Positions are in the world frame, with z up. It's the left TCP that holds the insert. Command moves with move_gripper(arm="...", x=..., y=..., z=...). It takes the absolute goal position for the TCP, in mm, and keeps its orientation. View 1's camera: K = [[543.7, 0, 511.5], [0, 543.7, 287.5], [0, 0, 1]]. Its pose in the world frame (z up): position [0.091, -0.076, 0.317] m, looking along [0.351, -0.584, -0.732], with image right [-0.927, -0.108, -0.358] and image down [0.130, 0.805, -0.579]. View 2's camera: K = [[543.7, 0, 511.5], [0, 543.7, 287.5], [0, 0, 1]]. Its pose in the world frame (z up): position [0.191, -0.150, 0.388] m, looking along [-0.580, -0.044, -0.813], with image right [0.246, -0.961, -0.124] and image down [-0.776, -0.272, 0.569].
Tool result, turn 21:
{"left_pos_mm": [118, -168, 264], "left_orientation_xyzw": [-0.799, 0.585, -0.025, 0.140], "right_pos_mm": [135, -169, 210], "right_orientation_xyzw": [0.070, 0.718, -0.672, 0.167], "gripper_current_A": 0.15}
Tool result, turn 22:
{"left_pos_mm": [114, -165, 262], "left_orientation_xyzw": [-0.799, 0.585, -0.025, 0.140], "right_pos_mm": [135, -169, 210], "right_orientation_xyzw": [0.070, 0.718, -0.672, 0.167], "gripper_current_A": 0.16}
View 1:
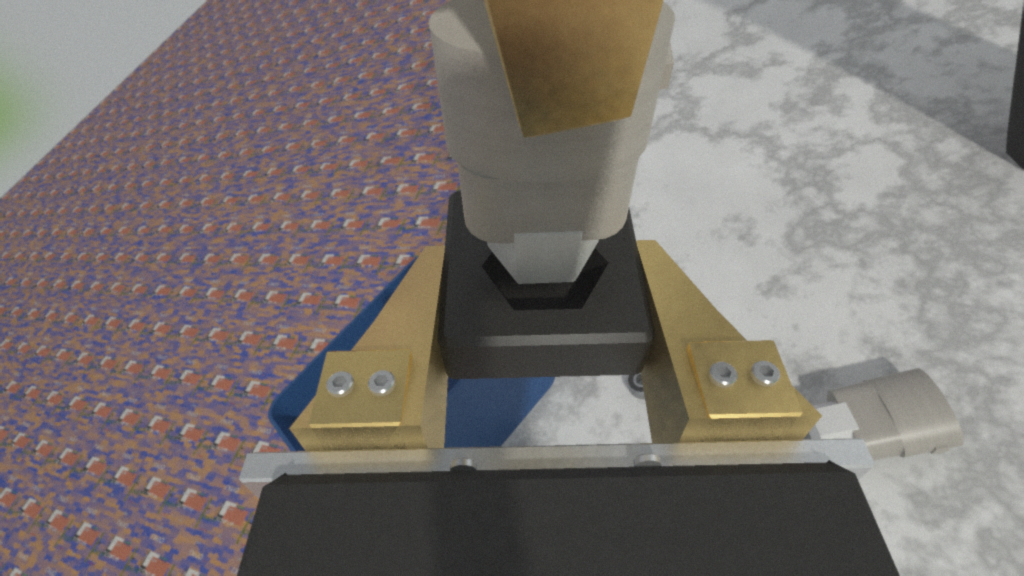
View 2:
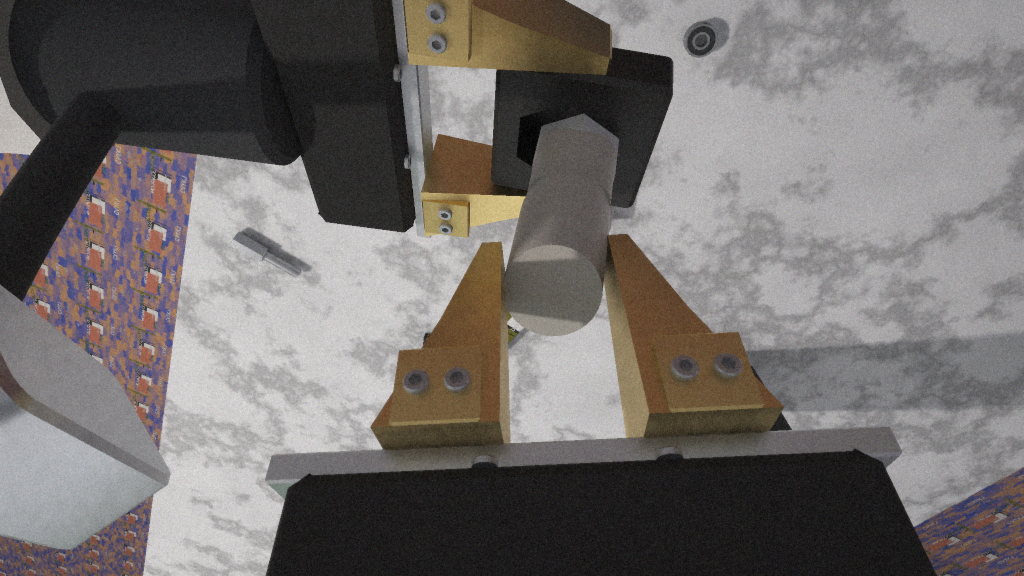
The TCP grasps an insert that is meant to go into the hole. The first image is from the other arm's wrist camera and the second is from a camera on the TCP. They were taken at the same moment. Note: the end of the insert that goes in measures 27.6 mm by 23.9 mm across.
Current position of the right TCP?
[135, -169, 210]
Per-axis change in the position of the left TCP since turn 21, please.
[-4, 3, -2]
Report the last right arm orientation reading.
[0.070, 0.718, -0.672, 0.167]
